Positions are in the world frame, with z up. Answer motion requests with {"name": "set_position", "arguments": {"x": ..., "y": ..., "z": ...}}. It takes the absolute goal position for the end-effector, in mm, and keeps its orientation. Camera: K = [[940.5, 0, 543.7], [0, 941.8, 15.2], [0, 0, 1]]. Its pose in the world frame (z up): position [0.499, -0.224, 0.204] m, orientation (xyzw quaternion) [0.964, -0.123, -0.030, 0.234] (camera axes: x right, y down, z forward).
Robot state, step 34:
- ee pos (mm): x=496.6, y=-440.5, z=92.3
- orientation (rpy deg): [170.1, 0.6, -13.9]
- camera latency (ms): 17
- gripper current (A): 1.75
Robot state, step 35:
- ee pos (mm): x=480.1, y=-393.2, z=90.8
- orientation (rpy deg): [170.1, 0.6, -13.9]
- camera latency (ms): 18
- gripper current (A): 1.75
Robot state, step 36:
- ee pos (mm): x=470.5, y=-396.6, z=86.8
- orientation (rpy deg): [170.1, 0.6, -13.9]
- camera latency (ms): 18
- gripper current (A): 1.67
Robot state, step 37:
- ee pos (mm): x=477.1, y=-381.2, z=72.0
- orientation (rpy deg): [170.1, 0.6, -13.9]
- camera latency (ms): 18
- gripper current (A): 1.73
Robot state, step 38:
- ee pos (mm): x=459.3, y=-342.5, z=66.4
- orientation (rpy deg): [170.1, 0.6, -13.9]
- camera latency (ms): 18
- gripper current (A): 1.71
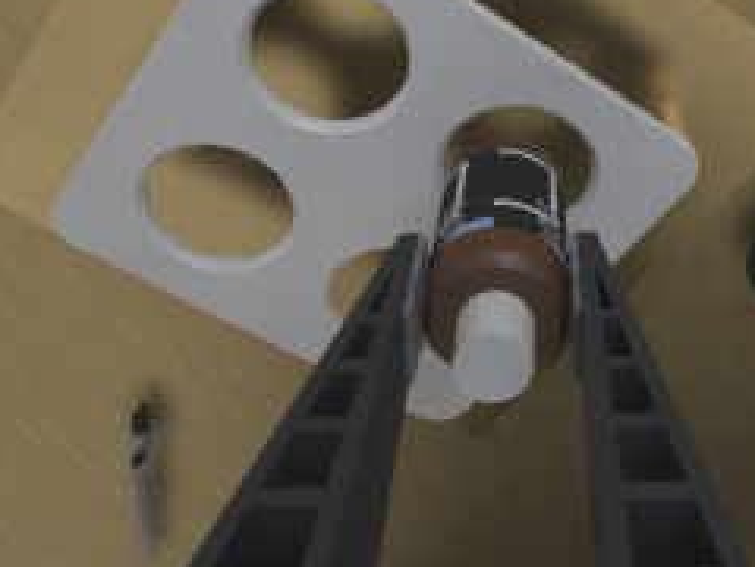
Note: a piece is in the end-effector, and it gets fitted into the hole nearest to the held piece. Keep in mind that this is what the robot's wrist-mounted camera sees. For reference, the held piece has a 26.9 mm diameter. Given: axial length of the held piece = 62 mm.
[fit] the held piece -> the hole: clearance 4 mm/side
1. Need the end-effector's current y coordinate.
-342.5

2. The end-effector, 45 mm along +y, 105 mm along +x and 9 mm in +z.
{"name": "set_position", "arguments": {"x": 564.3, "y": -297.5, "z": 75.4}}

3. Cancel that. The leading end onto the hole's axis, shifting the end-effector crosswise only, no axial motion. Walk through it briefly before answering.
Now at x=459.3, y=-342.5, z=66.4
Move by x=2.8, y=0.3, z=0.0
x: 459.3 + 2.8 = 462.1
y: -342.5 + 0.3 = -342.2
z: 66.4 + 0.0 = 66.4
So: {"name": "set_position", "arguments": {"x": 462.1, "y": -342.2, "z": 66.4}}

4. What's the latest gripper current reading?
1.71 A
